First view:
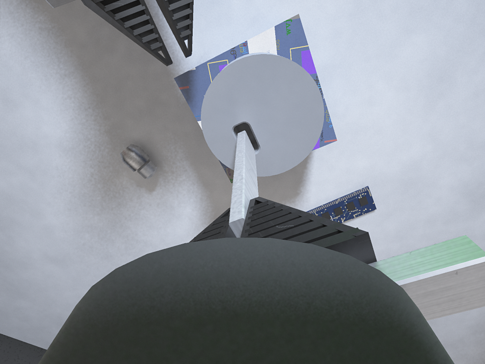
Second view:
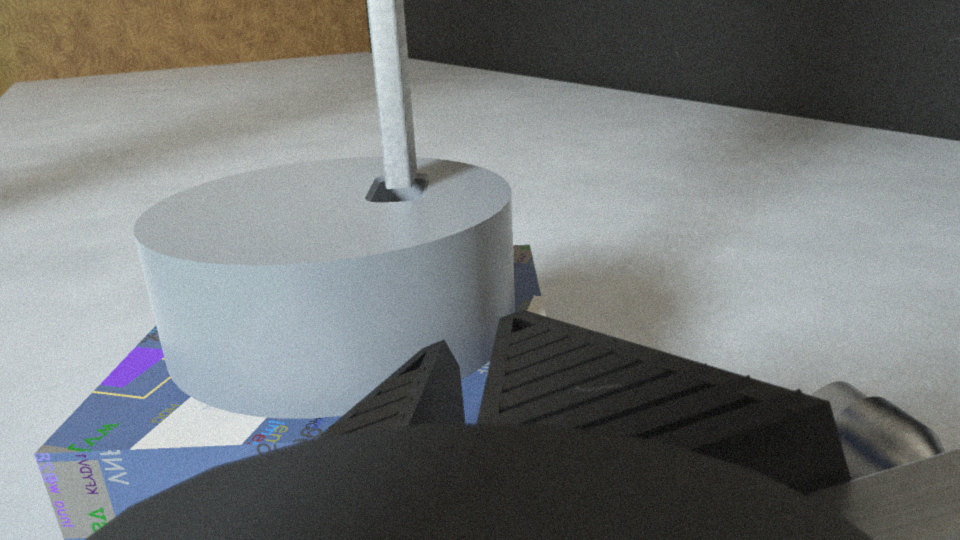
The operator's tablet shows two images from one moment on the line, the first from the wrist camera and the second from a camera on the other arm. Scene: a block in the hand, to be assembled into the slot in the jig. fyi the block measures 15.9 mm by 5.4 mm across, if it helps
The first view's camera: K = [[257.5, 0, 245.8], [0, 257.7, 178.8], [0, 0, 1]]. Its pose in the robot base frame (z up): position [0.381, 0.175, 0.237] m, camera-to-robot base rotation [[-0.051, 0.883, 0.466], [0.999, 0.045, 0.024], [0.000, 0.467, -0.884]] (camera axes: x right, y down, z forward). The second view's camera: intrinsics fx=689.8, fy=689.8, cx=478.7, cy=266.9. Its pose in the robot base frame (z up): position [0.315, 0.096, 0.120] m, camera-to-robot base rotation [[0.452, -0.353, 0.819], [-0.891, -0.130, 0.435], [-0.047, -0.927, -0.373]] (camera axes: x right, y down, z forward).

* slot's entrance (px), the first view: [246, 139]
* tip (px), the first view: [246, 143]
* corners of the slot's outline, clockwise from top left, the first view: [231, 128], [247, 121], [260, 150], [245, 157]
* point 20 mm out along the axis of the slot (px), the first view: [246, 151]
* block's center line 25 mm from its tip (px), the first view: [246, 158]
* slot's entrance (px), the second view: [399, 186]
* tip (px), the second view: [402, 178]
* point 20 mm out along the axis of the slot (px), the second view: [390, 91]
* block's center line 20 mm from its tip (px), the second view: [393, 83]
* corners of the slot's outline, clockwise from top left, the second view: [380, 175], [426, 173], [420, 199], [367, 201]
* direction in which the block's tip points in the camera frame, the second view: [0.05, 0.93, 0.37]
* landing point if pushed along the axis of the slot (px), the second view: [402, 184]
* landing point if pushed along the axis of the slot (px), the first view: [246, 142]
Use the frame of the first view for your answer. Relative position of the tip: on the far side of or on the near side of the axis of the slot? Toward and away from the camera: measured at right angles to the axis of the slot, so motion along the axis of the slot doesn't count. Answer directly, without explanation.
far side
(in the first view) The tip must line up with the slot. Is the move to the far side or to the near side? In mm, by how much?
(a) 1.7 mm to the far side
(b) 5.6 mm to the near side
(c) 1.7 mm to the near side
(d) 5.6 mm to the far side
c
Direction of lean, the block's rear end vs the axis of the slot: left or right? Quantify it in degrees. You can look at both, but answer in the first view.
0°
